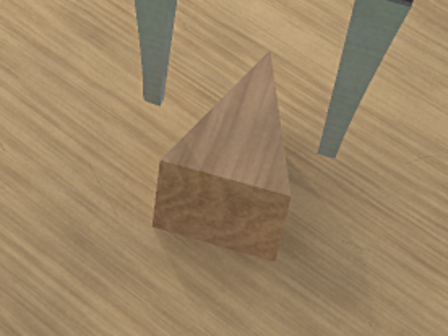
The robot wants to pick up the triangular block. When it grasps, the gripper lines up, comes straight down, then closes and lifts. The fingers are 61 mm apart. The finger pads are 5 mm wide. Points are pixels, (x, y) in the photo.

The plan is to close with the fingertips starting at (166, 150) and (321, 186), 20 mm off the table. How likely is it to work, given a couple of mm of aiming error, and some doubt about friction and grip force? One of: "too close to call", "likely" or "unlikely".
likely
